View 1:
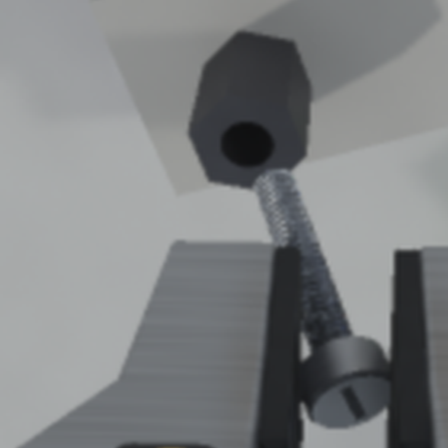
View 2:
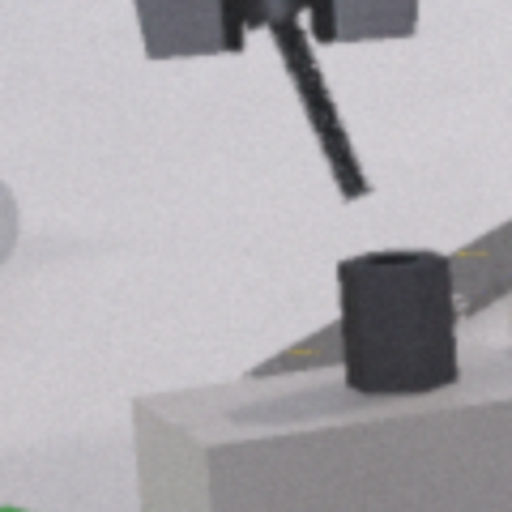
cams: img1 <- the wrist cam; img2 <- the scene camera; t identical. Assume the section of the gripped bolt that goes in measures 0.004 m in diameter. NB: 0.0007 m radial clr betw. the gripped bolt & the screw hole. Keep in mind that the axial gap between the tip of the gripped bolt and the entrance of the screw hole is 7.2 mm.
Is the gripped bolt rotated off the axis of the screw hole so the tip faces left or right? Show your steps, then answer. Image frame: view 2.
Tip at (358, 198)
20 mm back along its center line: (285, 28)
If it were straight, that would be at (344, 14)
The difference has a component of 60.1 px left
At about 9.43 px/mm, that's 60.1 / 9.43 = 6.4 mm
Its back end leans asin(6.4 / 20) = 19° that way, so its tip points right
Answer: right
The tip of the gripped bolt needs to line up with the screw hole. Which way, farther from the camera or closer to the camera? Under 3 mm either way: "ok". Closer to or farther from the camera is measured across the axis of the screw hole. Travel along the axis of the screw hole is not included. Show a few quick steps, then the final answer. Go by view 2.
View 2: tip at (358, 198), screw hole at (392, 260)
View 1: tip at (274, 182), screw hole at (247, 144)
Let g be the gap along the axis, d the offset away from view 2's camera, and s the offset to the right in view 2
s ≈ -3.1 mm
In view 2 it looks 6.9 mm out along the axis: 0.98 g + 0.2 d = 6.9
In view 1 it looks 3.1 mm out along the axis: 0.54 g + 0.83 d + 0.1 s = 3.1
Solving: g = 7.2 mm, d = -0.5 mm
Answer: ok
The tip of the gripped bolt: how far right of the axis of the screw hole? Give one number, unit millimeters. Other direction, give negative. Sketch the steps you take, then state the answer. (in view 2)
Tip at (358, 198), screw hole at (392, 260)
Gap along the axis ≈ 7.2 mm
Pushed straight in, it lands at (363, 263)
Its miss has a component of 29.2 px left
Scale that way ≈ 9.4 px/mm
Offset = 29.2 / 9.4 = 3.1 mm
Answer: -3.1
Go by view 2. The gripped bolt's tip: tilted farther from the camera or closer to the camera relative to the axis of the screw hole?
closer
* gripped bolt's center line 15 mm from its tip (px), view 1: (318, 307)
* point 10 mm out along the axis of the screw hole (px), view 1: (238, 203)
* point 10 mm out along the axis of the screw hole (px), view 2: (385, 169)
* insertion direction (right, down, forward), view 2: [0.11, 0.98, 0.19]
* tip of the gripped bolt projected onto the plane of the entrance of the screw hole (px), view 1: (278, 141)
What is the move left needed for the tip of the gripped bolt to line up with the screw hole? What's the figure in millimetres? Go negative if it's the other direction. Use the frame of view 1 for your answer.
3.0
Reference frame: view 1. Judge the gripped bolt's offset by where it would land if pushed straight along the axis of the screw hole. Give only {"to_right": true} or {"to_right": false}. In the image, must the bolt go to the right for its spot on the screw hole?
{"to_right": false}
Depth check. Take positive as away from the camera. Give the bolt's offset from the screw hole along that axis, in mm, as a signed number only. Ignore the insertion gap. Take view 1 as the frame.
-0.8
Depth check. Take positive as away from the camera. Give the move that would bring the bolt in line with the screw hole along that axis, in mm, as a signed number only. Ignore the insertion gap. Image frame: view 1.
+0.8
